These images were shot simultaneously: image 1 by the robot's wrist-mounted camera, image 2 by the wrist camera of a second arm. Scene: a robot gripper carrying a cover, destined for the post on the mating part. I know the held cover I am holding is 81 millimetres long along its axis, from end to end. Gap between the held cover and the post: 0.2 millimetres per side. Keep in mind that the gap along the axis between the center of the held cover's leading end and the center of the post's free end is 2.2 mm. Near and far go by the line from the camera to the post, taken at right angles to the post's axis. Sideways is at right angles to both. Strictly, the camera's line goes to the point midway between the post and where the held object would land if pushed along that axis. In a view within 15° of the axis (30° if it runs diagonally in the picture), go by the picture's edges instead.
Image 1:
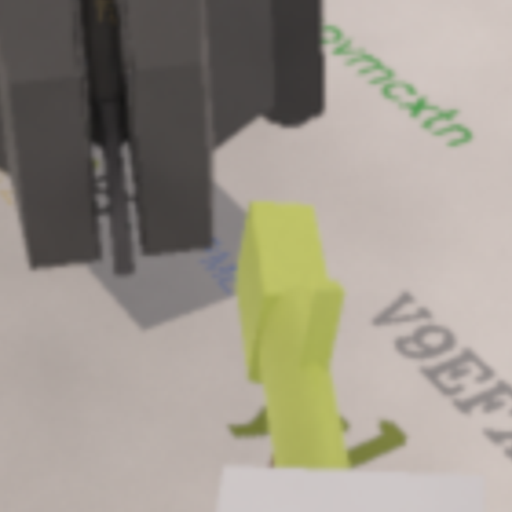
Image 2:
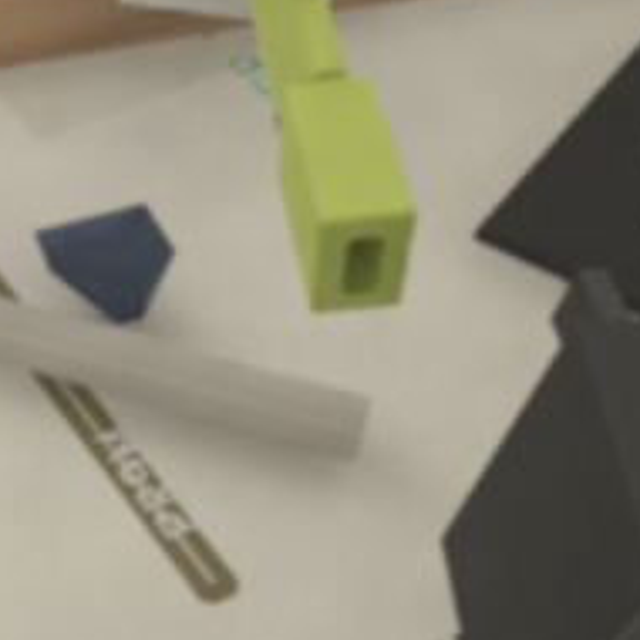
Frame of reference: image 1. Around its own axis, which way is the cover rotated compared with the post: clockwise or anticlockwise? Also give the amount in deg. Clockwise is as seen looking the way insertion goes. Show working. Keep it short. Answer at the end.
Across its leading end, its midline runs from (241, 241) to (306, 245)
Matched to the post, that would run from (241, 246) to (306, 240)
So it's rolled about 11° clockwise
Answer: clockwise, 11°

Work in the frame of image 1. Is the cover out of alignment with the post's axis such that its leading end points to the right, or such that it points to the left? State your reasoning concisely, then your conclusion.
Leading end at (273, 243)
30 mm back along its center line: (308, 453)
If it were straight, that would be at (321, 456)
The difference has a component of 12.1 px to the left
At about 11.71 px/mm, that's 12.1 / 11.71 = 1.0 mm
Its tail end leans asin(1.0 / 30) = 2° that way, so its leading end points to the right
Answer: right

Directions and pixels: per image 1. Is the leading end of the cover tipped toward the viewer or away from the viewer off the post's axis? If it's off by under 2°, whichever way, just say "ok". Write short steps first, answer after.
Leading end at (273, 243)
30 mm back along its center line: (308, 453)
If it were straight, that would be at (321, 456)
The difference has a component of 5.1 px toward the viewer
At about 8.87 px/mm, that's 5.1 / 8.87 = 0.6 mm
Its tail end leans asin(0.6 / 30) = 1° that way, so its leading end points away from the viewer
Answer: ok

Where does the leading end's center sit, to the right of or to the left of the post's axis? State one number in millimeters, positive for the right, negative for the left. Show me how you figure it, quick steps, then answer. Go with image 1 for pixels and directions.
Leading end at (273, 243), post at (122, 252)
Gap along the axis ≈ 2.2 mm
Pushed straight on, it lands at (271, 229)
Its miss has a component of 149.9 px to the right
Scale that way ≈ 10.0 px/mm
Offset = 149.9 / 10.0 = 15.0 mm
Answer: 15.0

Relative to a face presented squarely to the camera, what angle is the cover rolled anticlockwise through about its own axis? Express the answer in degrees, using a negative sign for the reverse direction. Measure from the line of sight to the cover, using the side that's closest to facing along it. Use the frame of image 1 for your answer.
-17
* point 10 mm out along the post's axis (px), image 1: (129, 317)
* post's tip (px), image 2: (577, 296)
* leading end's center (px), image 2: (362, 266)
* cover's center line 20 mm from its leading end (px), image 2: (311, 90)
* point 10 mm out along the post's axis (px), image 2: (531, 201)
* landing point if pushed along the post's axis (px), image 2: (369, 288)

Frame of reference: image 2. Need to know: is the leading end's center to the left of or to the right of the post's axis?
left

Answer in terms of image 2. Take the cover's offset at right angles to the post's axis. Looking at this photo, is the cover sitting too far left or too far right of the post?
It's sitting too far left.

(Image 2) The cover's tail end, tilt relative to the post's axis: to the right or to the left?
right

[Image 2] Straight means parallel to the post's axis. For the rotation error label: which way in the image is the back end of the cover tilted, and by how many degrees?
Right, 2°
